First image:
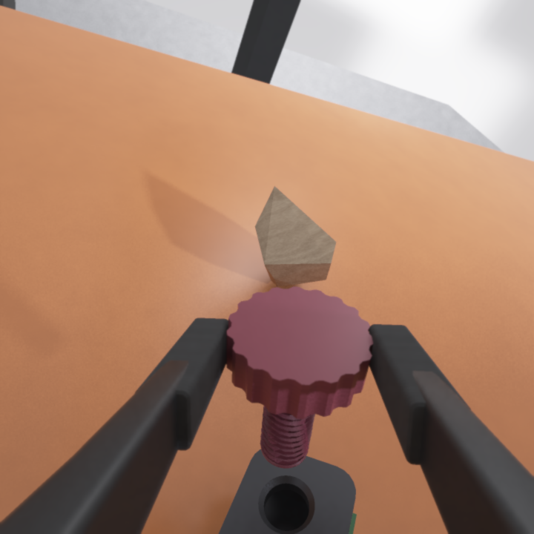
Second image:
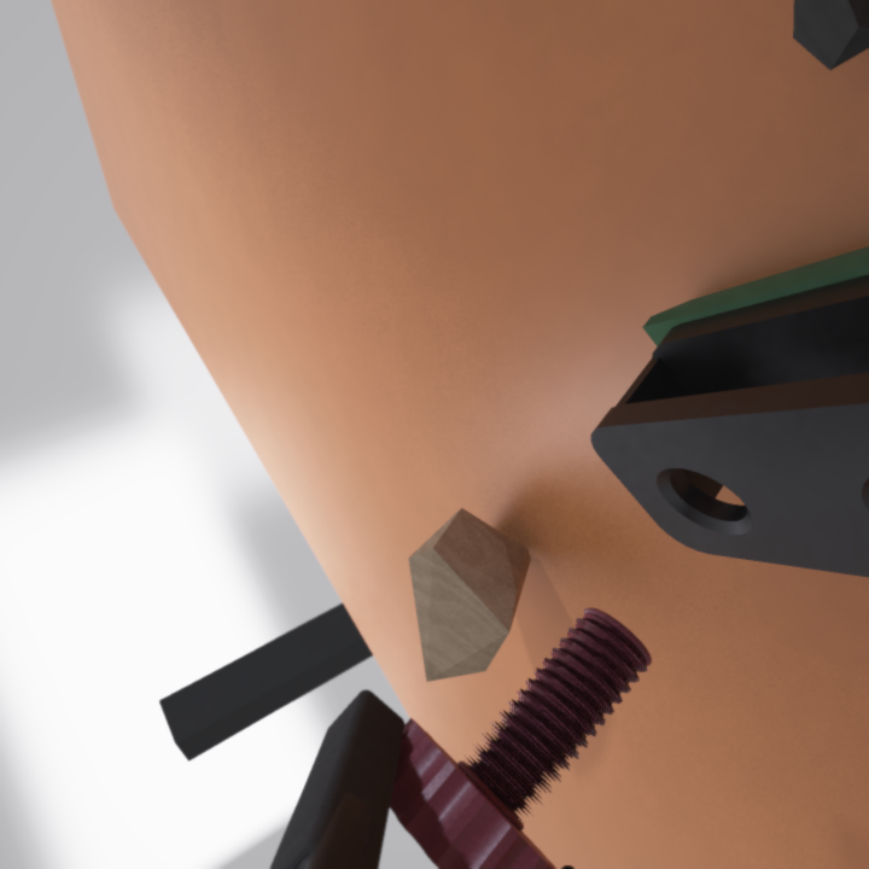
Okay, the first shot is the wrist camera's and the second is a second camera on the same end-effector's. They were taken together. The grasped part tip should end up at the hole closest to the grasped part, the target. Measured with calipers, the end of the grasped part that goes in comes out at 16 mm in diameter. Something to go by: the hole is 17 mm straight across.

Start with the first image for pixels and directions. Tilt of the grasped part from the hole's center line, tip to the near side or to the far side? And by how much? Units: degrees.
Near side, 2°

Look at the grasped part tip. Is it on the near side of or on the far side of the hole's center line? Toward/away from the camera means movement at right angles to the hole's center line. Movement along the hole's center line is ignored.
Far side

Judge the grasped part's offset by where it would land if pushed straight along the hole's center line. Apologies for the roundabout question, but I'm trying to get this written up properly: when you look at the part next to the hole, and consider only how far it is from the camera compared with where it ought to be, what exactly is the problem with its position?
It's too far from the camera
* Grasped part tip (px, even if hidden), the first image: (284, 446)
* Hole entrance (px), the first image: (286, 503)
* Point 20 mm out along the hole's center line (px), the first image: (286, 473)
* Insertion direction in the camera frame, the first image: [0.02, 0.83, 0.56]
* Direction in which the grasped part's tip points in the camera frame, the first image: [-0.06, 0.85, 0.52]
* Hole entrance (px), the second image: (702, 502)
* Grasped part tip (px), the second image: (619, 634)
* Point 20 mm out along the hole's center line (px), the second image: (654, 576)
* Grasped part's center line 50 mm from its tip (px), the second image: (445, 850)
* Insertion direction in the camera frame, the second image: [0.62, -0.71, 0.33]
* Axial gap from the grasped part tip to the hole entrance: 33.6 mm
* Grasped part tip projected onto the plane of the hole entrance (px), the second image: (702, 506)
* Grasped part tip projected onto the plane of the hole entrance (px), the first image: (283, 499)
